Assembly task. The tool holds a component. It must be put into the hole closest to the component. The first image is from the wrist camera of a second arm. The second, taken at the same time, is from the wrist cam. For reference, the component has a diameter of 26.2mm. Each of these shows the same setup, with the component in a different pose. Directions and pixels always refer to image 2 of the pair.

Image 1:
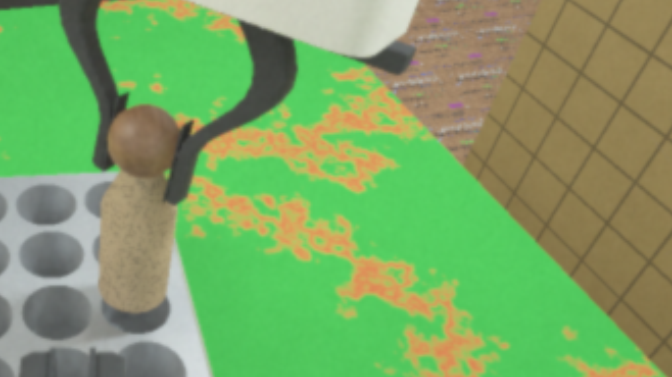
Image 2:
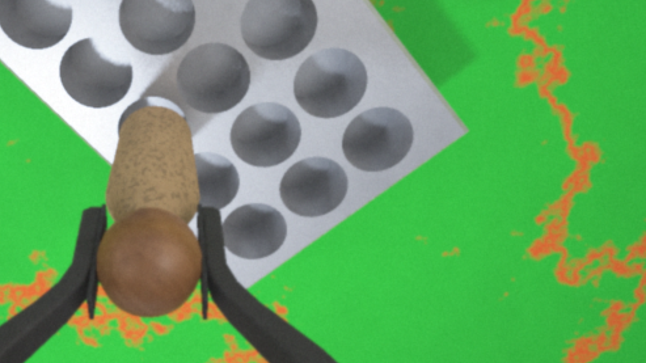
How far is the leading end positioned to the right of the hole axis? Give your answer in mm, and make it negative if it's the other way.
1.3

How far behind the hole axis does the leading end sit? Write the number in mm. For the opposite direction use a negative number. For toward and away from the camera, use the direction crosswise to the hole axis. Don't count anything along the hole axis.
-1.7

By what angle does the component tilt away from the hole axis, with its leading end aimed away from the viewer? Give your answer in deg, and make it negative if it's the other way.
1

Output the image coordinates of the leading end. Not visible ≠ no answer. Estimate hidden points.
[155, 139]

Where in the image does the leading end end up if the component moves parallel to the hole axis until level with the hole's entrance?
[156, 126]

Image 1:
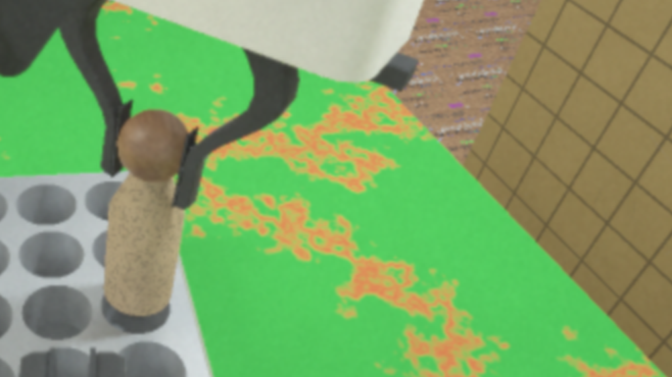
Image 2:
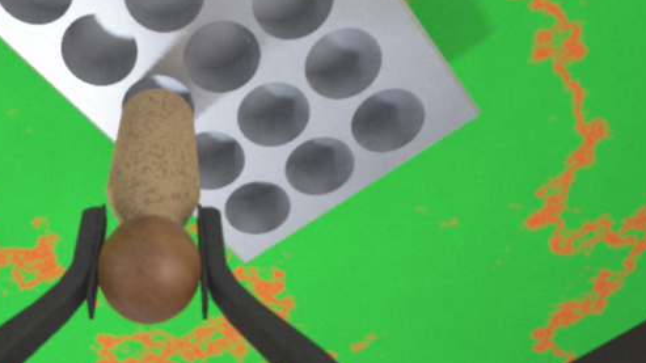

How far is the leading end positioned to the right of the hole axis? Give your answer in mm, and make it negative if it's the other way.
0.0

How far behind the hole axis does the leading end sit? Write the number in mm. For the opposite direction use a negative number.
0.0

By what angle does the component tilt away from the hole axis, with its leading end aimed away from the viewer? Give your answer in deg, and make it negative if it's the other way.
0

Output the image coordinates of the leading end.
[157, 121]

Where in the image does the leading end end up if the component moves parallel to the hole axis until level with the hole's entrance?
[157, 109]

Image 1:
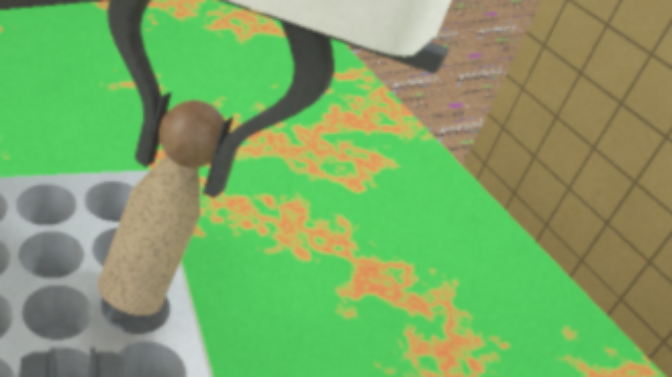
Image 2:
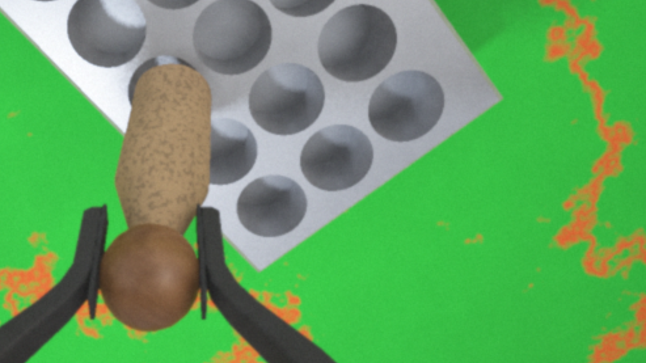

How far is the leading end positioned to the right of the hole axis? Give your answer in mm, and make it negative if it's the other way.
2.5

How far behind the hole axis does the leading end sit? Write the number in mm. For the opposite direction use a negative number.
-1.5

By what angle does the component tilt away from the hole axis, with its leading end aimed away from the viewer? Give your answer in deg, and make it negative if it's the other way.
-20

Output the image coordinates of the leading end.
[173, 95]

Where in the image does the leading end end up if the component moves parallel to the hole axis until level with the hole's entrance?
[173, 89]
